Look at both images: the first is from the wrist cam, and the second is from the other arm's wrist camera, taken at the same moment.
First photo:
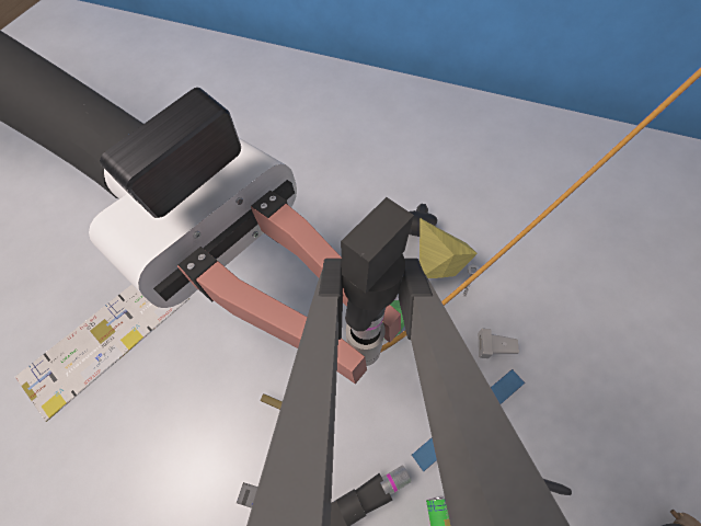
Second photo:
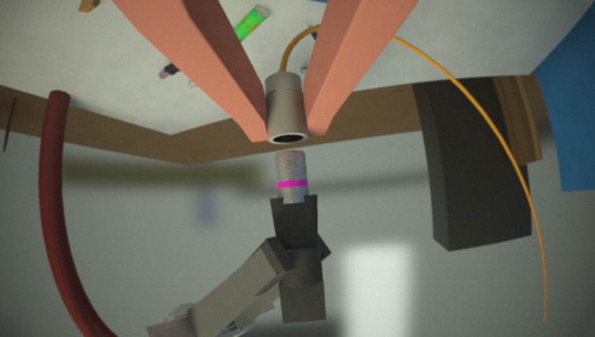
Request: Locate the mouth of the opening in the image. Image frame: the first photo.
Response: (365, 330)
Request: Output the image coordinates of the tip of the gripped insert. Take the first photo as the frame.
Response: (365, 324)
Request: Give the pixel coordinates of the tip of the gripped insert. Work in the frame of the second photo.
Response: (289, 153)
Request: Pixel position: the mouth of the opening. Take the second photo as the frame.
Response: (288, 138)
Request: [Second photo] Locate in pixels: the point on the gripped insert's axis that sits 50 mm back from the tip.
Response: (298, 256)
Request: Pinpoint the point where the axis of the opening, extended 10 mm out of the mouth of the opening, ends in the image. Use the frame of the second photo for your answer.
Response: (290, 158)
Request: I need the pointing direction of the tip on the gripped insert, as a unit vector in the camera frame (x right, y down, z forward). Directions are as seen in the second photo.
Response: [-0.09, -0.99, 0.13]
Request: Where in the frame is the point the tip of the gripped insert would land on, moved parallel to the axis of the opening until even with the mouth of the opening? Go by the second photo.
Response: (288, 138)
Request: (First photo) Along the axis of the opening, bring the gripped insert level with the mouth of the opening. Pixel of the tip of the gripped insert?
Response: (365, 330)
